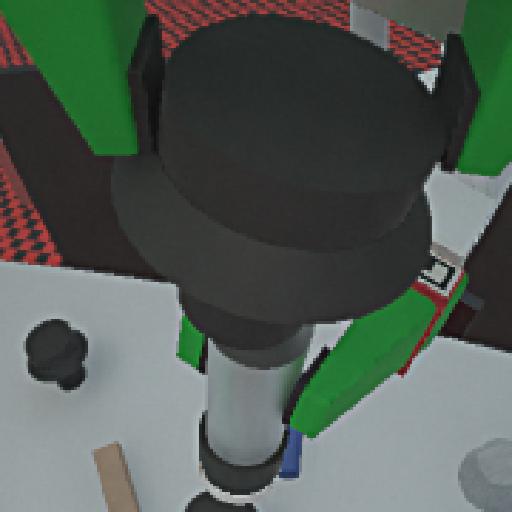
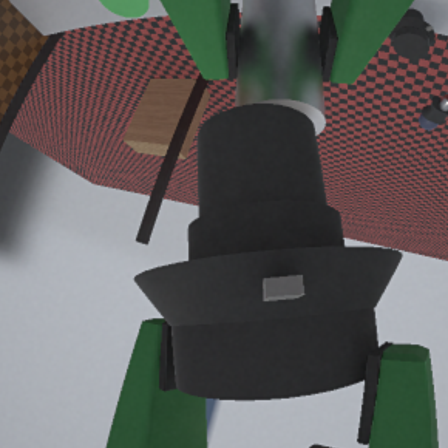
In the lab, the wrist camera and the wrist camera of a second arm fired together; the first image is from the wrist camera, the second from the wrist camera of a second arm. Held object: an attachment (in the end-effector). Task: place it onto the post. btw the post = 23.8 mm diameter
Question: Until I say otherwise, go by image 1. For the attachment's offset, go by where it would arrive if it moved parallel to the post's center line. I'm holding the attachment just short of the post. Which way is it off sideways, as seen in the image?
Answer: Left.
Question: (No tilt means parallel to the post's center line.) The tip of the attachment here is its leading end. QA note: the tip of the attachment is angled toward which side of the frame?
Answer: Left
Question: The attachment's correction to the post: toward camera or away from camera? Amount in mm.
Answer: Toward camera, 4.1 mm.
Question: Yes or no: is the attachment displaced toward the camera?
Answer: No
